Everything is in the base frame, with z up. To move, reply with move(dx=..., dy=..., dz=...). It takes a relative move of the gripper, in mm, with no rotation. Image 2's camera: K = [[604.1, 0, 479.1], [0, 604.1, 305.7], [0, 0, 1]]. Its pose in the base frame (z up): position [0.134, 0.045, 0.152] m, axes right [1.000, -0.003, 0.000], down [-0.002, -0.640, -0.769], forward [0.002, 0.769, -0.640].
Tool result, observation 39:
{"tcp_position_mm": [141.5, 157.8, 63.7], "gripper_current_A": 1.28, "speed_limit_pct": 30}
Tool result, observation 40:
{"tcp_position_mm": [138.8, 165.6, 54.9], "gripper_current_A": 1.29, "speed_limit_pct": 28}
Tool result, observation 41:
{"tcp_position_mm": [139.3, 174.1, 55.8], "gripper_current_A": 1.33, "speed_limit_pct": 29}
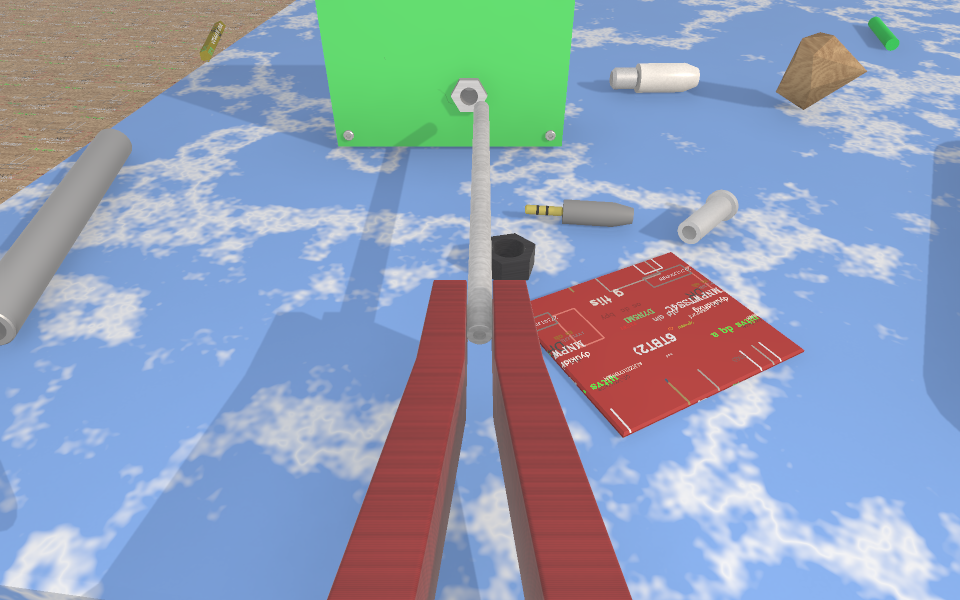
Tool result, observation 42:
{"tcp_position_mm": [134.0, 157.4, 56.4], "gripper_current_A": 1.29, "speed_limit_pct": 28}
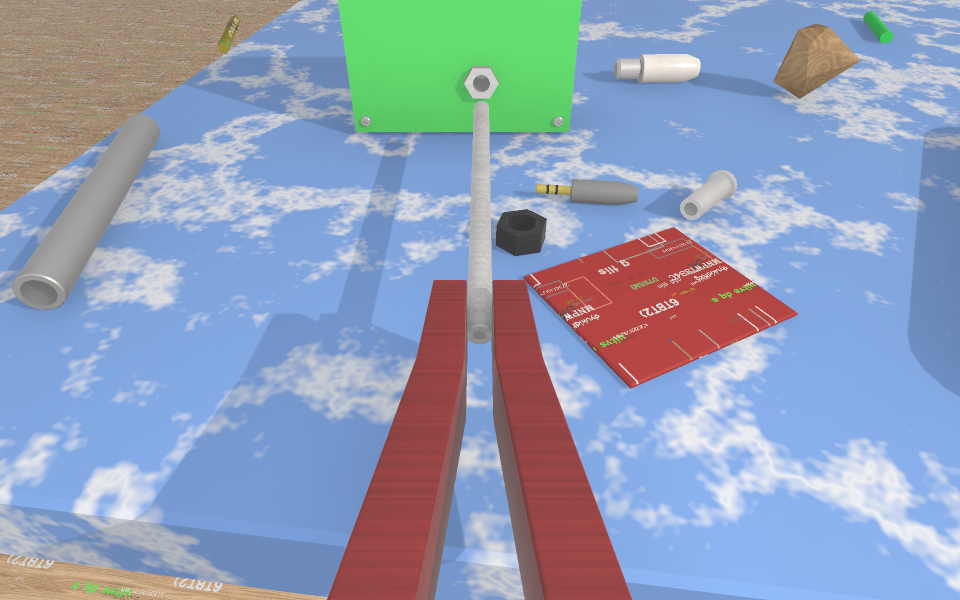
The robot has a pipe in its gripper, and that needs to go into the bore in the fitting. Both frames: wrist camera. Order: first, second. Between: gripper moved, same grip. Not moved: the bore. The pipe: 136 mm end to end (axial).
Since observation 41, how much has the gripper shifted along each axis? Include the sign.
[-5.3, -16.7, 0.6]

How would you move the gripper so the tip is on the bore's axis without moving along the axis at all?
move(dx=0.0, dy=0.0, dz=-0.2)

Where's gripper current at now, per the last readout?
1.29 A
